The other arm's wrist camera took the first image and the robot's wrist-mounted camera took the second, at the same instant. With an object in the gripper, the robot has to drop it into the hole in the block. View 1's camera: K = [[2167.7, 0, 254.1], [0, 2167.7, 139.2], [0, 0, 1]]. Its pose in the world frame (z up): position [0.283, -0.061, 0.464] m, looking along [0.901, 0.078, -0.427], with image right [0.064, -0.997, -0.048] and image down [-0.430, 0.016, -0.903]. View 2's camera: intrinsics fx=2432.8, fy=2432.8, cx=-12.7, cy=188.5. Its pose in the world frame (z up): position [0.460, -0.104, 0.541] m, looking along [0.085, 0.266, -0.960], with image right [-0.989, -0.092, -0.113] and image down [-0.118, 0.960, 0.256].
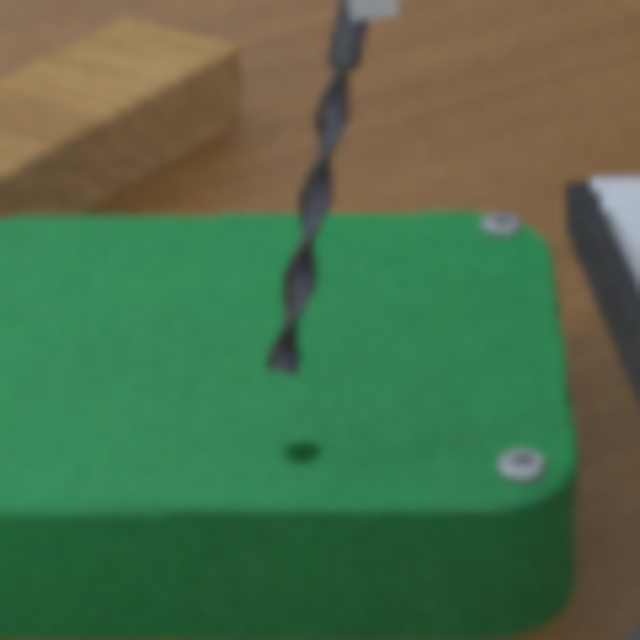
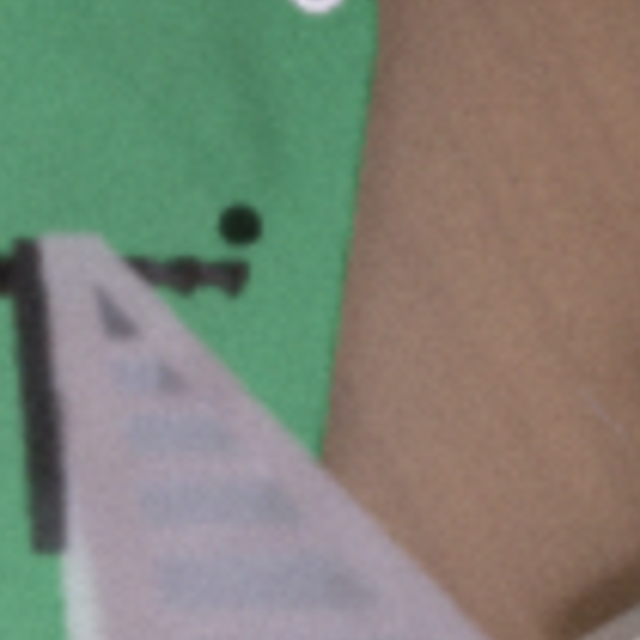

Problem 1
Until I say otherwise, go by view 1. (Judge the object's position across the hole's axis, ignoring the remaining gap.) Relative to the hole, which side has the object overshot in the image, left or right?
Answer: Left
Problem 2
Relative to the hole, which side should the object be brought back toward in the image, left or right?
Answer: Right
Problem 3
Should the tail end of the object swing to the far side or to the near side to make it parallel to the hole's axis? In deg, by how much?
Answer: near side, 27°
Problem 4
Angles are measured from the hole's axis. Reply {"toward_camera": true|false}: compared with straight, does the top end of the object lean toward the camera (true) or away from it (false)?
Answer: {"toward_camera": false}
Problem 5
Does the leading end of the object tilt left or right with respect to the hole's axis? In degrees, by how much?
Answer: left, 14°
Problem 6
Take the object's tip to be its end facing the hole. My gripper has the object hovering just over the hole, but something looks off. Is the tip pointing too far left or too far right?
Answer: Too far left.
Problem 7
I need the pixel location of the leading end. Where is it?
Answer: (281, 371)
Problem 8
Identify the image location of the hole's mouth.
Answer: (302, 452)
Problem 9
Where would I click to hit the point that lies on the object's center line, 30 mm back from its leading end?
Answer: (344, 58)
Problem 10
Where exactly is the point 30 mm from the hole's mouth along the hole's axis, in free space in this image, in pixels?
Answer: (289, 170)
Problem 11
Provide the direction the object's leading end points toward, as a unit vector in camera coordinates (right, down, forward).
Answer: [-0.20, 0.98, -0.03]
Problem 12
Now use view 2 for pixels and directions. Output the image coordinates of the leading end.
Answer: (239, 278)
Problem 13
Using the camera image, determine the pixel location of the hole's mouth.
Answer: (240, 226)
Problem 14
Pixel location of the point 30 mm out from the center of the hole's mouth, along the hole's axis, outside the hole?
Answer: (234, 342)
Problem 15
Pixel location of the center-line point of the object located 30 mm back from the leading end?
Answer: (42, 276)
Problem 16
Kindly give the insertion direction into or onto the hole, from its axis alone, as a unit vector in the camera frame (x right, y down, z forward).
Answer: [0.11, -0.26, 0.96]
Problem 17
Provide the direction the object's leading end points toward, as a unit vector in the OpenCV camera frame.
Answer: [0.54, 0.04, 0.84]
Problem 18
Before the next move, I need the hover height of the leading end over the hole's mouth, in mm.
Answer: 9.2 mm
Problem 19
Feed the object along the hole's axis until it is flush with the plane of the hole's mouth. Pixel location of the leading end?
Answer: (241, 246)
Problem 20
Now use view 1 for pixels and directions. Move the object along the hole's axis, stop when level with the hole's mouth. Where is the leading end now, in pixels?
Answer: (285, 453)
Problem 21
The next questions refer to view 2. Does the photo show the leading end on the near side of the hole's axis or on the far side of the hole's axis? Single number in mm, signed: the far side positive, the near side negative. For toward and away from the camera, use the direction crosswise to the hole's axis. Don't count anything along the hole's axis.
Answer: +1.7
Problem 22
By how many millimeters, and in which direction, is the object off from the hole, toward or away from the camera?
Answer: 1.7 mm away from the camera
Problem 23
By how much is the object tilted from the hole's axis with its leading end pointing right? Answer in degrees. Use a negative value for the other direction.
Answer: +26
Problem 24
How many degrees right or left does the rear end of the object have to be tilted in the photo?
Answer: 26° right.
